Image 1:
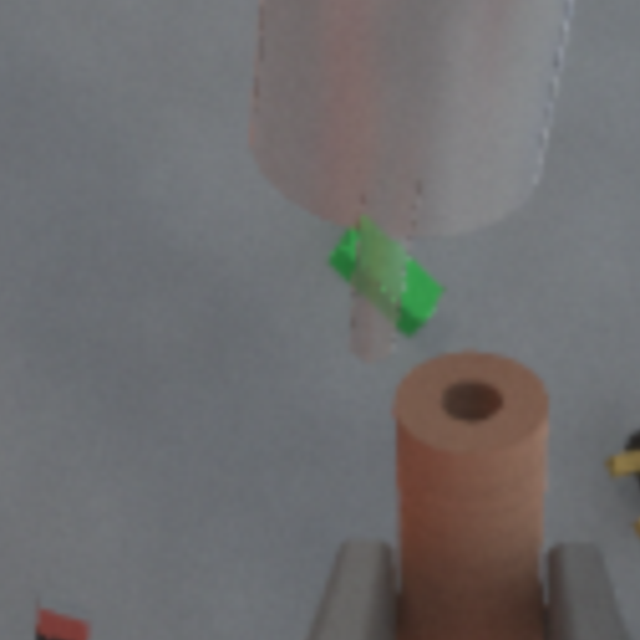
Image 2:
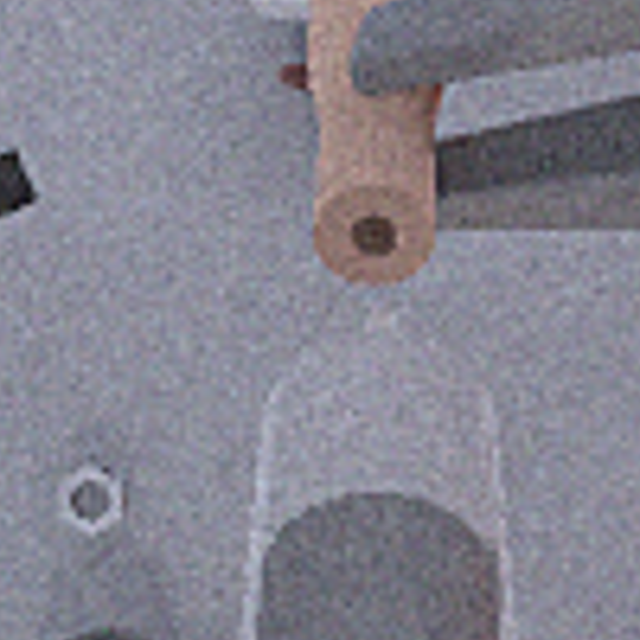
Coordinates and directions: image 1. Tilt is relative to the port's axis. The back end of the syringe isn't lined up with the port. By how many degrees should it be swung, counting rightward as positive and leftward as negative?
-7°

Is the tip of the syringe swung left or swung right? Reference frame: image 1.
It's swung left.

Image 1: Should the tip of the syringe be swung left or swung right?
It should be swung right.

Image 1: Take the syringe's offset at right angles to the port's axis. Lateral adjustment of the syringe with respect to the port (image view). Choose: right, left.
Right

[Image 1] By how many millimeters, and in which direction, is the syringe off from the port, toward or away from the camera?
2 mm away from the camera

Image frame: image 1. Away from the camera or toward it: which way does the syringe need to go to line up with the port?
toward

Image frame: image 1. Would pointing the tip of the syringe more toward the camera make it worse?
No

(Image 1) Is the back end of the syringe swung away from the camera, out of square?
No

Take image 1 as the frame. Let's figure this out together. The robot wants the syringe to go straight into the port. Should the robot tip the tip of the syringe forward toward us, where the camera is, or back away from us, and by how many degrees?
Forward toward us, 3 degrees.
